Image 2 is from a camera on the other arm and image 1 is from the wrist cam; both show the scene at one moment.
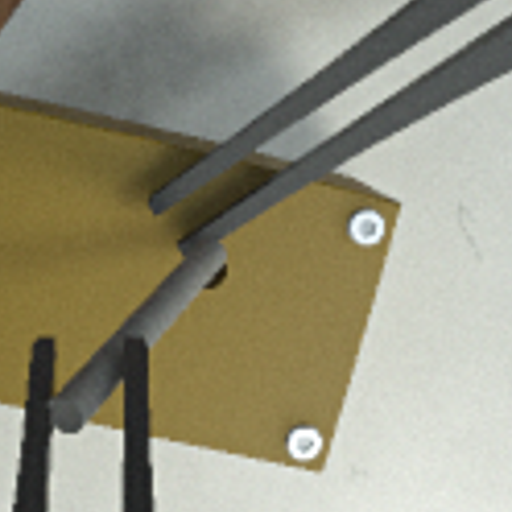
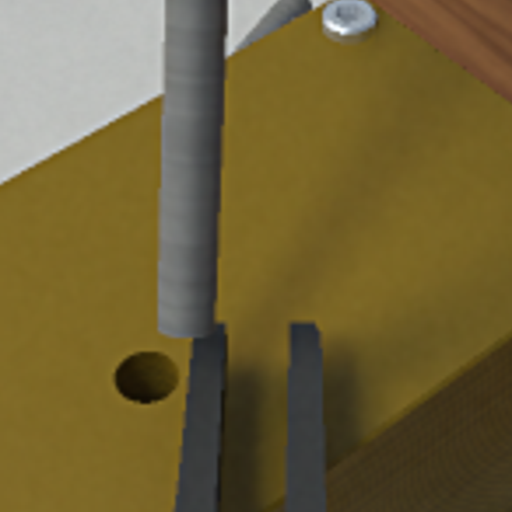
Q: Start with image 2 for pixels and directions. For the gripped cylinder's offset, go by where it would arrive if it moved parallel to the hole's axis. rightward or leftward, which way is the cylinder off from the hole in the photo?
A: rightward

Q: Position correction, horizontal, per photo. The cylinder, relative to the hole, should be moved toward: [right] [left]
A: Left

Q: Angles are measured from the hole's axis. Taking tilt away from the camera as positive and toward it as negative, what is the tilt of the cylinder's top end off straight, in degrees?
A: +29°

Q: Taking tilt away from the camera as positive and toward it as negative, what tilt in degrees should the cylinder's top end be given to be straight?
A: -29°

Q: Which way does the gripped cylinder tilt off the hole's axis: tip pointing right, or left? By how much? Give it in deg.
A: Left, 7 degrees

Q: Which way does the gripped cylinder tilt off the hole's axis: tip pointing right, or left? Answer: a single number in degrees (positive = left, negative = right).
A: 7

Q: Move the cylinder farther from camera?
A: Yes

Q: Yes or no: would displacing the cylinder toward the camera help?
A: No
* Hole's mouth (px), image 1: (208, 271)
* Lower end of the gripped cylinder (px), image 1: (211, 253)
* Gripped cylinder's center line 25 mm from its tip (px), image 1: (149, 322)
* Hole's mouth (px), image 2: (147, 377)
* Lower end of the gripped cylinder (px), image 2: (186, 327)
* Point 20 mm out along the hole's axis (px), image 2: (130, 239)
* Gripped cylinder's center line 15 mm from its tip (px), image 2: (191, 168)
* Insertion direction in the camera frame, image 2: [-0.02, 0.60, 0.80]
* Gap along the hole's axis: 10.7 mm
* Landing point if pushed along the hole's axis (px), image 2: (192, 397)
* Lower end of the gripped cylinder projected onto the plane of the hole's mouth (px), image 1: (205, 241)

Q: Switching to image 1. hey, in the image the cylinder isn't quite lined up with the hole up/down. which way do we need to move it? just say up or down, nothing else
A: down

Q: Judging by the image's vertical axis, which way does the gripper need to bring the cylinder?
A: Down

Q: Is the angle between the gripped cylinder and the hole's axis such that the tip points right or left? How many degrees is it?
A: Right, 26 degrees

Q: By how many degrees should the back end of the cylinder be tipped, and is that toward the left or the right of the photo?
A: 26°, toward the right.
